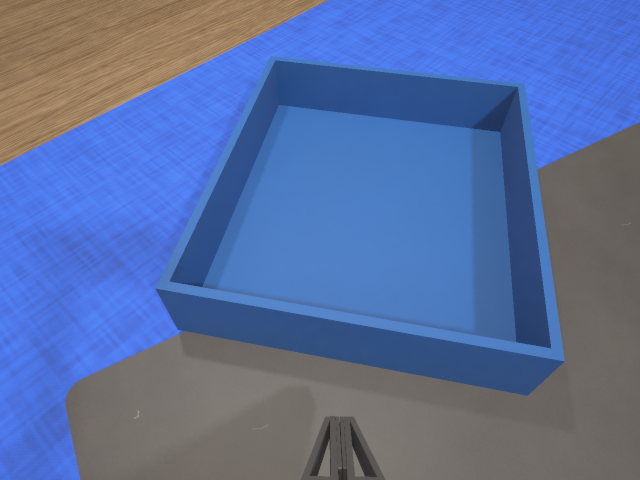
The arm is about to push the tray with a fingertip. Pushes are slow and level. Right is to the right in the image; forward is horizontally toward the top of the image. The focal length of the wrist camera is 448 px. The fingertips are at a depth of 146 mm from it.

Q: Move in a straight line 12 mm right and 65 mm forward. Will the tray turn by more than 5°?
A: No.

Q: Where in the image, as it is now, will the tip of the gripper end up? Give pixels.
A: (364, 262)

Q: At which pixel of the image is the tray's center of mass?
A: (371, 200)

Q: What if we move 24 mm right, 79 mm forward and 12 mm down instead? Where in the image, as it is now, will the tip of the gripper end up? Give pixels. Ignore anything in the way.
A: (386, 252)

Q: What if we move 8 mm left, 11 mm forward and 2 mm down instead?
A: (315, 393)
